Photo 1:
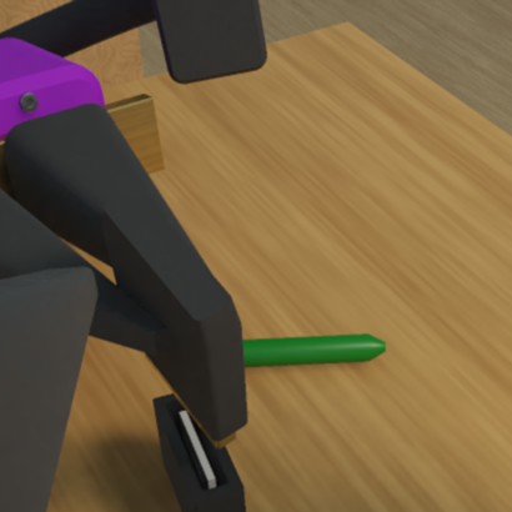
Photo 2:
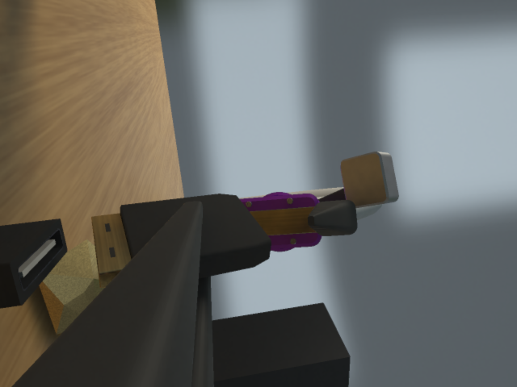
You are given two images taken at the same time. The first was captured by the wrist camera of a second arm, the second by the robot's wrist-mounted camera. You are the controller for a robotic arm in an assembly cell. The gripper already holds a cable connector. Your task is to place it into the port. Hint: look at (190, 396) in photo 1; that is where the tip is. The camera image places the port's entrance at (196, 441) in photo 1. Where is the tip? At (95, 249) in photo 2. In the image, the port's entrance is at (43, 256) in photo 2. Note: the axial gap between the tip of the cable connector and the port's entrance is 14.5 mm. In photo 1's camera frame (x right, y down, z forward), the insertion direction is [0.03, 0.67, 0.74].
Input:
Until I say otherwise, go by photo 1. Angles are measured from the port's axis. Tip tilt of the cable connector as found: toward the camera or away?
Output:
As found, the tip is tilted 16.5° away from the camera.
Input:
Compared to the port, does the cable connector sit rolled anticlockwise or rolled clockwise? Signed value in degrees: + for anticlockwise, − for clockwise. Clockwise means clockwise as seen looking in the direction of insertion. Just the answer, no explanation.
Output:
15.7
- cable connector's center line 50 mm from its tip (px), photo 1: (166, 254)
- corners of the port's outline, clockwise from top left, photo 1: (166, 403), (190, 397), (228, 483), (202, 490)
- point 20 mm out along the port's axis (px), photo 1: (187, 378)
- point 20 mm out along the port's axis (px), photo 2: (114, 246)
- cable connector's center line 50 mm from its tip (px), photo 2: (249, 225)
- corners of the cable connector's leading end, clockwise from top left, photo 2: (91, 215), (98, 273), (100, 289), (92, 229)
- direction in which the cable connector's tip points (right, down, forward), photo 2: [-0.91, 0.11, -0.41]
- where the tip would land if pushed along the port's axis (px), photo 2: (43, 256)
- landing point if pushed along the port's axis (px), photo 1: (196, 441)
